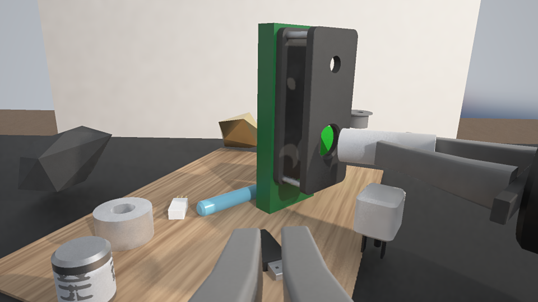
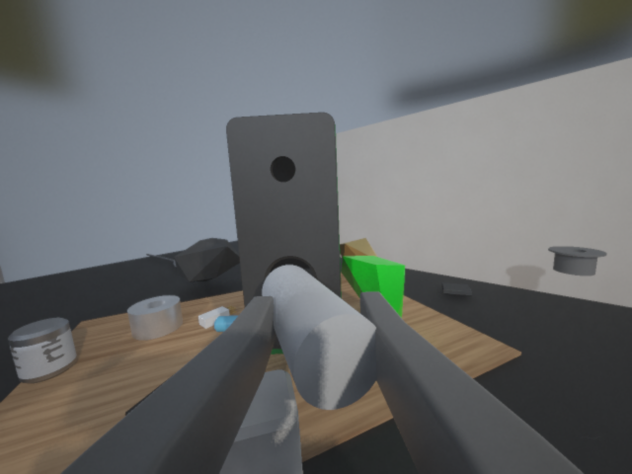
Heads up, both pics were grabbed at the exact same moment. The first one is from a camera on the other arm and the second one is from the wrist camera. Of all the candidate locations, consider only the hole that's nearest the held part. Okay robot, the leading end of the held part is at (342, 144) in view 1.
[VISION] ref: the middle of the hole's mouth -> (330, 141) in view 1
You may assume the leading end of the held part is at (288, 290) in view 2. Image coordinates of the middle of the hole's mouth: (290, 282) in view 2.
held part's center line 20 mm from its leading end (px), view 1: (370, 147)
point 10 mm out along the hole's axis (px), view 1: (341, 144)
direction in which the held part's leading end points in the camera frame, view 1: [-0.89, -0.09, 0.44]
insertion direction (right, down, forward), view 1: [-0.69, -0.22, 0.69]
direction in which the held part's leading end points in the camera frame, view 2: [-0.32, -0.09, 0.94]
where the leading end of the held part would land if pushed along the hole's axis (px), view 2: (290, 282)
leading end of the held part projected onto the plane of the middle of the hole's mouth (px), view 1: (330, 141)
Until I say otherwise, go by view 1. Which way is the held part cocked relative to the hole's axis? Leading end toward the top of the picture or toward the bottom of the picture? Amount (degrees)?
down, 9°
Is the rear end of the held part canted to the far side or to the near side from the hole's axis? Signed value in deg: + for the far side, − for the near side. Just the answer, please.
18
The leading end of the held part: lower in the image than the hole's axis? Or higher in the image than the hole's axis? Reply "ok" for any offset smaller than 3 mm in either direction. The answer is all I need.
ok
